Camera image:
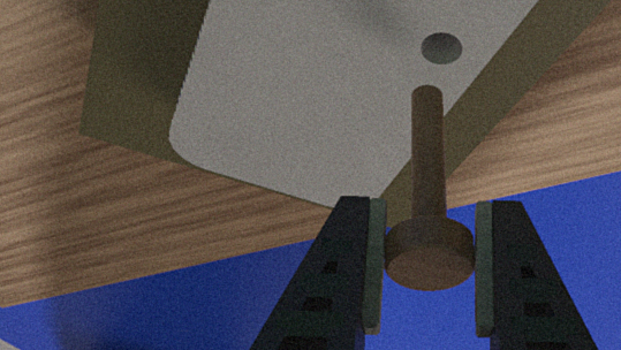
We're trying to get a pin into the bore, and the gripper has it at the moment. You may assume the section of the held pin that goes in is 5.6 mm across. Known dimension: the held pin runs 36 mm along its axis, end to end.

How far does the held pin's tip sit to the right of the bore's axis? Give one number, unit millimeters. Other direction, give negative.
-2.3
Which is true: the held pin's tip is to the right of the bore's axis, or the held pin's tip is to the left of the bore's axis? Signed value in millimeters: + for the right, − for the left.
-2.3
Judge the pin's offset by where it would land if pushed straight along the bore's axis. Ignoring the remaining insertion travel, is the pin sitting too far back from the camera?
Yes.
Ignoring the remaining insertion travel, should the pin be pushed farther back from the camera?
No.
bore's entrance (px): (441, 48)
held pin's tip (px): (427, 94)
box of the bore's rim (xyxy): [420, 32, 462, 64]
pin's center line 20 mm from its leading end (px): (428, 185)
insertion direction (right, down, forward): [0.01, -0.85, 0.53]
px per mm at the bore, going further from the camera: 4.3
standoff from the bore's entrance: 7.5 mm
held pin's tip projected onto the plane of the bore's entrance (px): (428, 64)
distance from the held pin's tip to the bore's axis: 4.4 mm
